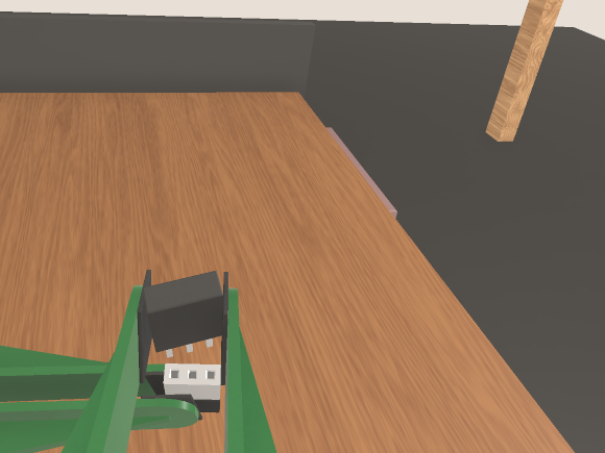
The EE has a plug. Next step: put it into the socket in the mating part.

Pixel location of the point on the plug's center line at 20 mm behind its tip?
[185, 314]
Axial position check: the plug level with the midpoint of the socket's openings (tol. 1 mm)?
No
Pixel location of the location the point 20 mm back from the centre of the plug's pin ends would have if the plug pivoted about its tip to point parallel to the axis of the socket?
[186, 312]
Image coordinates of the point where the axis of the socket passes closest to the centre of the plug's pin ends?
[190, 342]
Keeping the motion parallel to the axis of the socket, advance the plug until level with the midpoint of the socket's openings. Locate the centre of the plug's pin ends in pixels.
[191, 380]
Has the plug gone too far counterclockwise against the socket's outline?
Yes
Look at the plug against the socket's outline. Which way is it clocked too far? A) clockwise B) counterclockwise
B
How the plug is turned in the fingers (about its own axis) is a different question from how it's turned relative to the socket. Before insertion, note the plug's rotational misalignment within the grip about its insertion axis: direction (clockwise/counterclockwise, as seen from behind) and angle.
Counterclockwise, 16°
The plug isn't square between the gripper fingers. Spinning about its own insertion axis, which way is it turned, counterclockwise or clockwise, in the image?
counterclockwise
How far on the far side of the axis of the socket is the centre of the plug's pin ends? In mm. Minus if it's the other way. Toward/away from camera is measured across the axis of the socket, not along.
-1.6
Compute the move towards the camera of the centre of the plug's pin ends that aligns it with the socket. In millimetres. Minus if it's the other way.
-1.6
